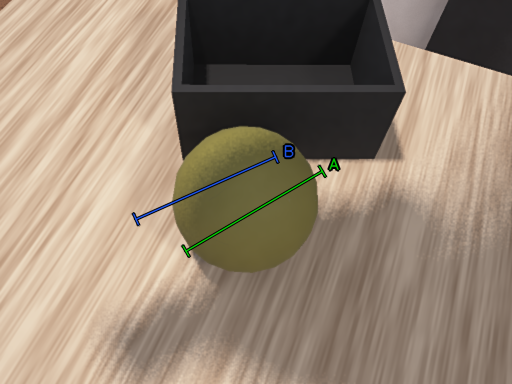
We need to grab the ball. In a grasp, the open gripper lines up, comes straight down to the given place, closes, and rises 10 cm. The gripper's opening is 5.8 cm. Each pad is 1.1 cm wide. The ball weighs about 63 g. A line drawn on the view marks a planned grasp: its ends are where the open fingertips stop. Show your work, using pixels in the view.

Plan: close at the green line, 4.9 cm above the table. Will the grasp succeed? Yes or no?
Open fingertips: [186, 251] and [322, 171]
Way in: clear.
The fingers overlap it by 0.8 cm from their tips.
They meet a corner or a slope.
That's too steep for friction to hold.
Answer: No
